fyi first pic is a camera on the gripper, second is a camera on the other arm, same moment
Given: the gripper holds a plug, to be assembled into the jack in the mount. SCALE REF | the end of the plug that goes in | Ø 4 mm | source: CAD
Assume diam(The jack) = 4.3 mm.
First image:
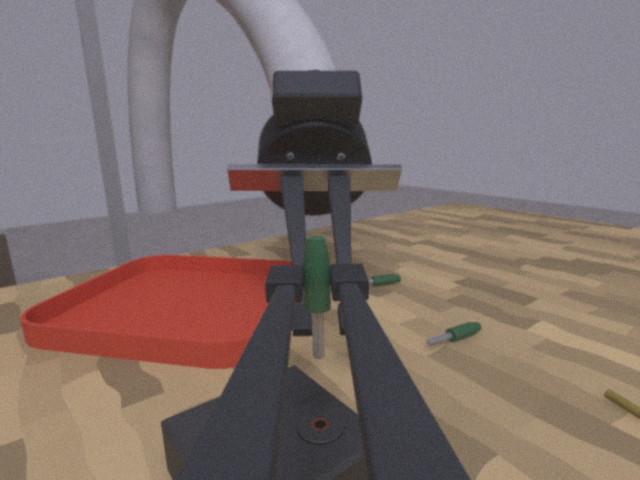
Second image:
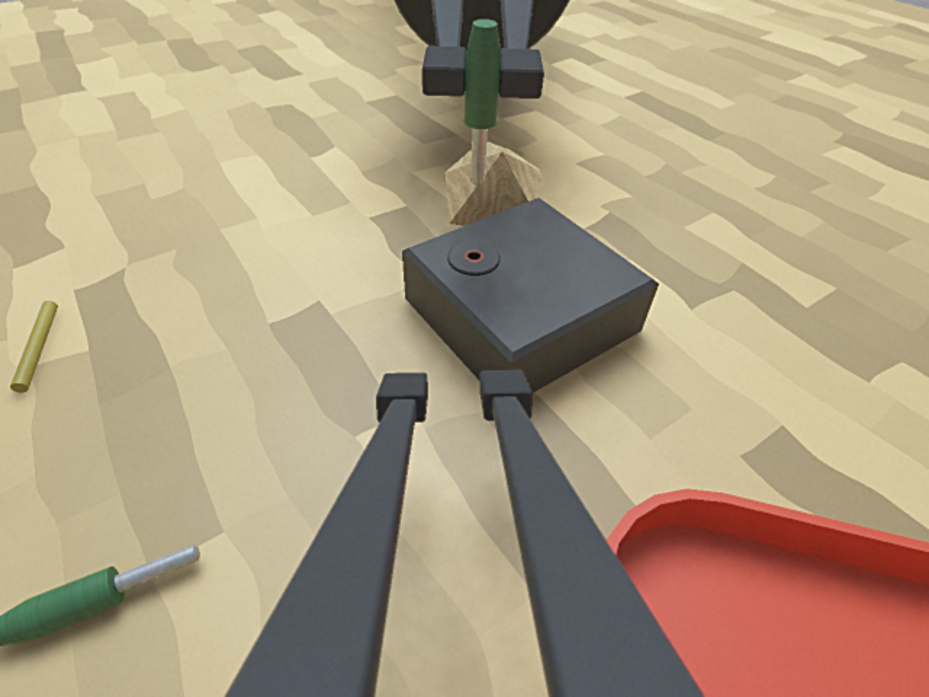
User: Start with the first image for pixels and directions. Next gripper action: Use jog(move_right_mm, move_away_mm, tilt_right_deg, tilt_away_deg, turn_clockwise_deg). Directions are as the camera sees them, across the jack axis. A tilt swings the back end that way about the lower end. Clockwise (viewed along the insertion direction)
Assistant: jog(-0.1, -0.1, 0, 0, 0)
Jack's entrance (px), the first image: [320, 424]
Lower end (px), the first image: [318, 356]
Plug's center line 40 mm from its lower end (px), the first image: [316, 242]
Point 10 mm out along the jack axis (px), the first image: [319, 399]
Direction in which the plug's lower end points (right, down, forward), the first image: [0.02, 0.97, 0.26]
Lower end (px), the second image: [477, 182]
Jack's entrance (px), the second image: [474, 256]
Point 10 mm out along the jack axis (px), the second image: [475, 230]
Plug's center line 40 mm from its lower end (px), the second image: [484, 30]
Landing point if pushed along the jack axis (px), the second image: [473, 256]
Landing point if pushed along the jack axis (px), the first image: [320, 424]
